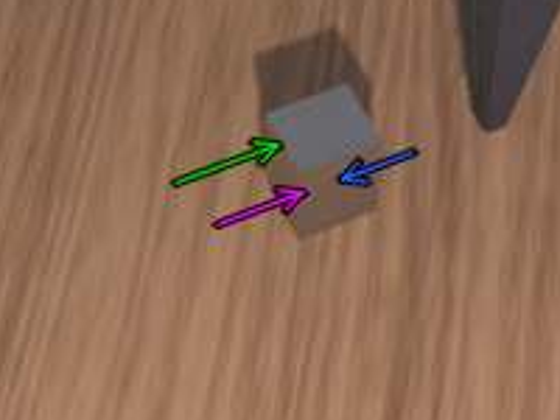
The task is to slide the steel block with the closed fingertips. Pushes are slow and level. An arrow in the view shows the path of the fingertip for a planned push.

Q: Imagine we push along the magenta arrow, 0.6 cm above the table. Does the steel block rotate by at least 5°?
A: No
